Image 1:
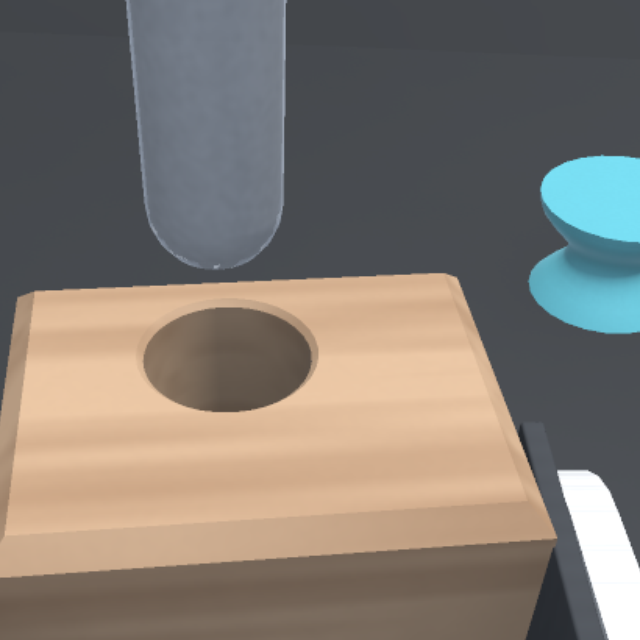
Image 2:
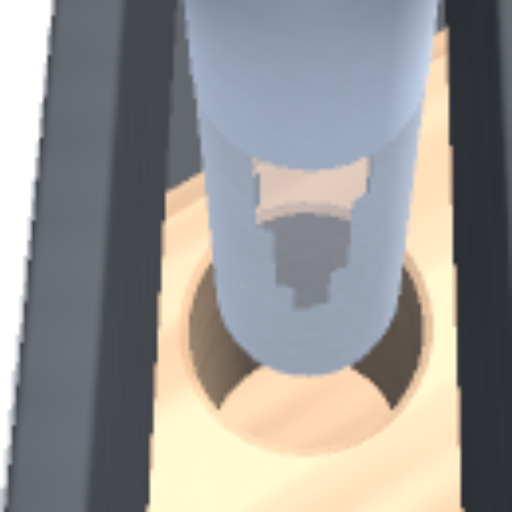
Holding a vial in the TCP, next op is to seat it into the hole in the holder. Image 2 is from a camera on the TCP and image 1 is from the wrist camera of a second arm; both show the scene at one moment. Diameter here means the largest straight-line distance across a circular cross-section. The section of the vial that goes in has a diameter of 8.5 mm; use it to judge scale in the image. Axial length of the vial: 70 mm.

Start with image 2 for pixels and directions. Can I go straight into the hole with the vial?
Yes. It's lined up and straight, so guide it straight in.
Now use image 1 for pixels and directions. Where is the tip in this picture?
(216, 257)
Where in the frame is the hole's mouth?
(227, 351)
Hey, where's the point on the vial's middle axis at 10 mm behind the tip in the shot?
(210, 109)
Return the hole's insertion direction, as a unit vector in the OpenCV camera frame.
[-0.02, 0.72, 0.70]
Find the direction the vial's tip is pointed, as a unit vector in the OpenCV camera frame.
[-0.02, 0.72, 0.70]
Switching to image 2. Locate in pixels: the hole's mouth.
(306, 326)
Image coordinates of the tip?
(307, 305)
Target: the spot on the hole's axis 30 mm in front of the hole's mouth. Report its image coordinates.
(308, 138)
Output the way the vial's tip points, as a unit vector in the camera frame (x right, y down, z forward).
[-0.03, 0.48, 0.88]
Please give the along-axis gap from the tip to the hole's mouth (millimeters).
8.5 mm
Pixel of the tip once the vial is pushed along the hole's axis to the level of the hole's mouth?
(307, 349)
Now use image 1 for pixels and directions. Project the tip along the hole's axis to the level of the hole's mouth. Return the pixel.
(220, 361)
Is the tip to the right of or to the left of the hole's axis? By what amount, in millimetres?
left, 0.5 mm
